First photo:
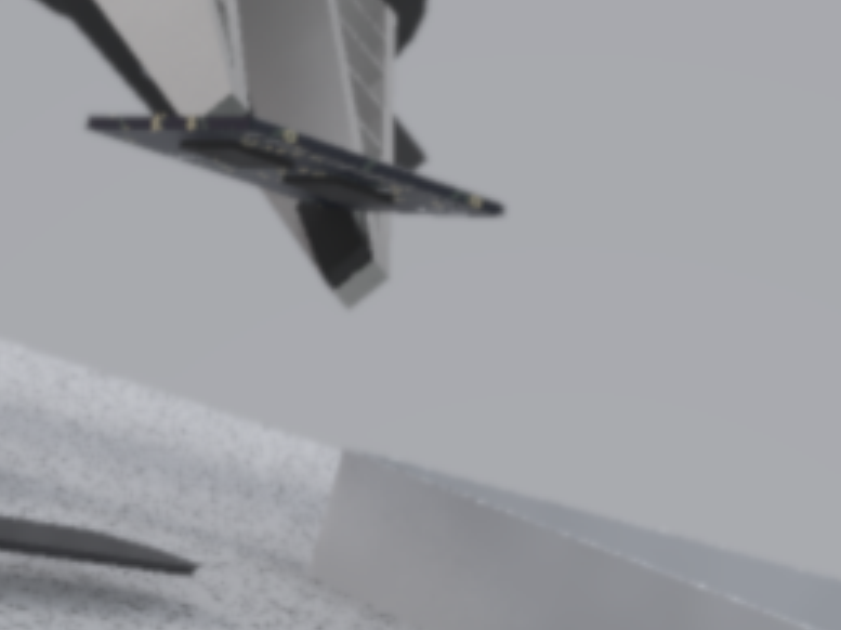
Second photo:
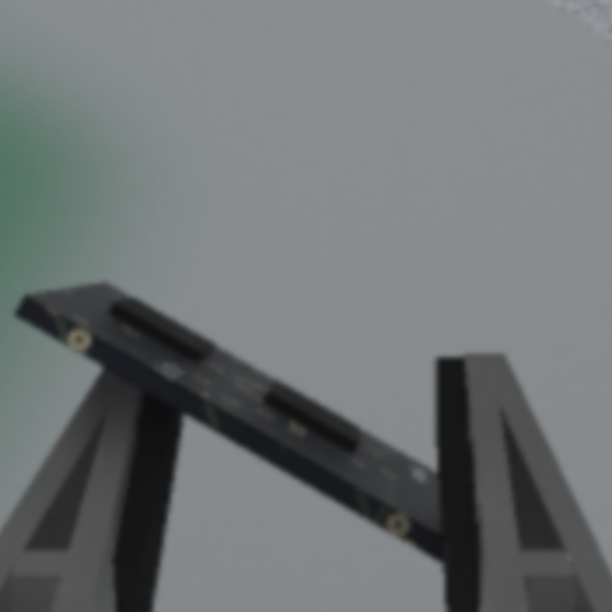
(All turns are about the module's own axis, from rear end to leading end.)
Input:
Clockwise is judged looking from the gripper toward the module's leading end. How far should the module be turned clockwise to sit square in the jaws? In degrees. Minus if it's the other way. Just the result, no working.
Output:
-29.1

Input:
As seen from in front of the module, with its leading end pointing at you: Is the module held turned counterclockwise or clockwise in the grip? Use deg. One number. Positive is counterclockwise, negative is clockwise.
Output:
+29.1

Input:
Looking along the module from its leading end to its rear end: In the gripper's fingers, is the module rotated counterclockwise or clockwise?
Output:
Counterclockwise

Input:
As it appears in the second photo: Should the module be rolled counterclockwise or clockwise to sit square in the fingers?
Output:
Counterclockwise
